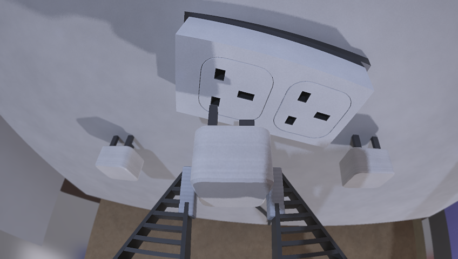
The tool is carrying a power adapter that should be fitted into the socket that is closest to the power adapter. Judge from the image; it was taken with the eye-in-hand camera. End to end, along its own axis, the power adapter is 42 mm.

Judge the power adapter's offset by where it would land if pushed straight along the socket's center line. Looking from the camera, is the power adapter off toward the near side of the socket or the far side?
Far side
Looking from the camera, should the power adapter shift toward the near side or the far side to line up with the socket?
Near side
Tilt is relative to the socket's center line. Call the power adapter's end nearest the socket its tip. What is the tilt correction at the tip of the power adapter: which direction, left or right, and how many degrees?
Right, 10°
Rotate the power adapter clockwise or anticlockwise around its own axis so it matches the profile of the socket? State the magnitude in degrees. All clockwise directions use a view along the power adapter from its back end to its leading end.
clockwise, 9 deg
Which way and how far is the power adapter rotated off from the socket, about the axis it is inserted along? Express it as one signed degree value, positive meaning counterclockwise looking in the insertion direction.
+9°
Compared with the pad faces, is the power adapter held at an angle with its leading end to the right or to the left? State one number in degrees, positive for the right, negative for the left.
0
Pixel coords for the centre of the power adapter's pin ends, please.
[232, 120]
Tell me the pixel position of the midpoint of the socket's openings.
[233, 92]
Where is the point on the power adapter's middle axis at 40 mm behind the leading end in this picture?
[231, 193]
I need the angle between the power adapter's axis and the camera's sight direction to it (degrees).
56 deg
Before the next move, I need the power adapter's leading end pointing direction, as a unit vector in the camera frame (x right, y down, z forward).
[0.01, -0.84, 0.54]
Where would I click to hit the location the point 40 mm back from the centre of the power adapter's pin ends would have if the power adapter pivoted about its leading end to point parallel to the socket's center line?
[217, 189]
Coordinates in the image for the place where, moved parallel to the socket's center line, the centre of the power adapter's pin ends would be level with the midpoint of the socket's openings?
[238, 97]
